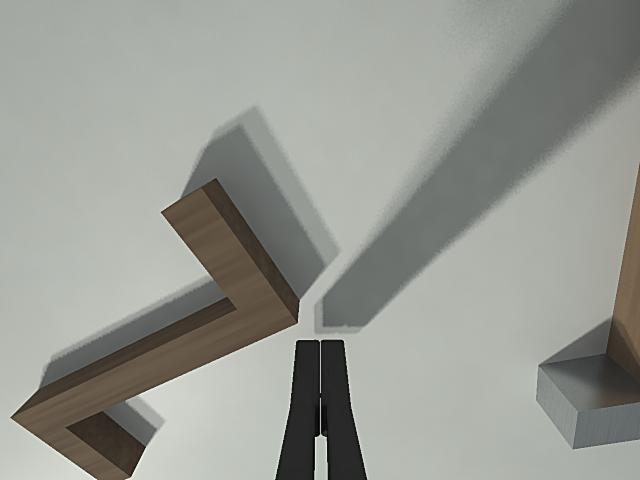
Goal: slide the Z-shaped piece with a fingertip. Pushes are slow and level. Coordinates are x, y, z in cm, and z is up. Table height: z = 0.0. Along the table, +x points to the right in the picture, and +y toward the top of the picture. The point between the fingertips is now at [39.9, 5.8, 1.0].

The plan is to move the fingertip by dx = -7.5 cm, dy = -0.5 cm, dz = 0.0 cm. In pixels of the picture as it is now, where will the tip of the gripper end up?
[163, 361]

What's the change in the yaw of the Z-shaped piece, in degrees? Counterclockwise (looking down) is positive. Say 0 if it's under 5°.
13

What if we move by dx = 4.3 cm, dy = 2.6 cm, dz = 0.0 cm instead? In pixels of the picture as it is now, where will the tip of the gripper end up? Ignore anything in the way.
[417, 308]

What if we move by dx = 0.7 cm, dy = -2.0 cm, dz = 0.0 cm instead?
[334, 385]
